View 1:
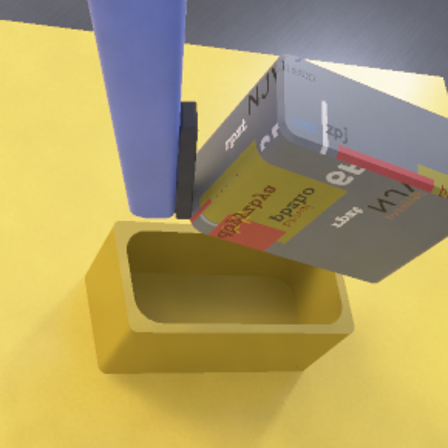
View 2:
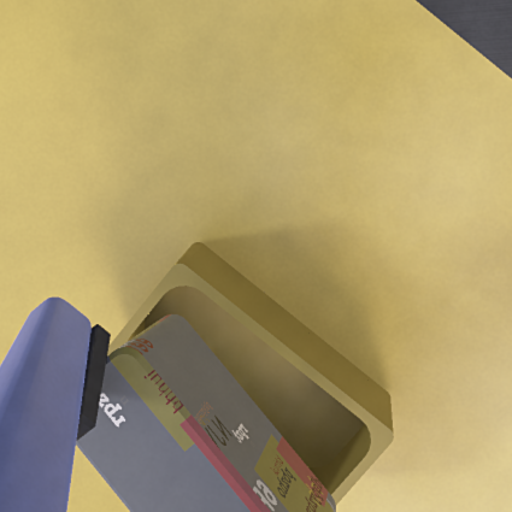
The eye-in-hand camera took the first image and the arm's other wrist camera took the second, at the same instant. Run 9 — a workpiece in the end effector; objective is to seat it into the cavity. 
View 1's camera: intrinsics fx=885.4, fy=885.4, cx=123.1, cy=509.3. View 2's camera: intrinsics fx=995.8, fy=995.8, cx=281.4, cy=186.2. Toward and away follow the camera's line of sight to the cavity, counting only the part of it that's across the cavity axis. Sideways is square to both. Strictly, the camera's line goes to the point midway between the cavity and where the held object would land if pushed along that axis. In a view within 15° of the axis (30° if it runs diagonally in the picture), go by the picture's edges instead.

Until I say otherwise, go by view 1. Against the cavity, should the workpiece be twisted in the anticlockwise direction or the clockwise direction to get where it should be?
anticlockwise
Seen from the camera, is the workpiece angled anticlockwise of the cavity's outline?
No
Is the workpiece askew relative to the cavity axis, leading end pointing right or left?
Left
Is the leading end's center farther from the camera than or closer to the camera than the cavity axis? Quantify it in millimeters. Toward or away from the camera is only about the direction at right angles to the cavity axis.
Farther, 1.5 mm
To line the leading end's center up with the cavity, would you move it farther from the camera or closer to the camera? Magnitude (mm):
Closer, 1.5 mm
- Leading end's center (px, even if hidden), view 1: (287, 223)
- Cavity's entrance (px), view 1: (238, 278)
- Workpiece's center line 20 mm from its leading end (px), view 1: (370, 153)
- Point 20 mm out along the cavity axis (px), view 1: (294, 216)
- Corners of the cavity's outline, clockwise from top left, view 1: (122, 229), (327, 239), (346, 324), (138, 323)
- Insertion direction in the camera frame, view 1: [-0.32, 0.25, 0.91]
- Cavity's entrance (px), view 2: (247, 396)
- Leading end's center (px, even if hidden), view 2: (224, 435)
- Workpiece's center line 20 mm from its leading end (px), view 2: (193, 482)
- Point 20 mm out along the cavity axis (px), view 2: (230, 445)
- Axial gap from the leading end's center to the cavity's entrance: 16.3 mm
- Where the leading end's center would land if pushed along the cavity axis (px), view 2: (238, 396)
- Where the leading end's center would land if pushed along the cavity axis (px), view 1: (243, 273)
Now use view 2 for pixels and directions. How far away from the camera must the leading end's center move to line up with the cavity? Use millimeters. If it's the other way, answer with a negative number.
-0.6
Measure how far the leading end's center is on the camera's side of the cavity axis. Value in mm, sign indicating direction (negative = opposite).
-0.6
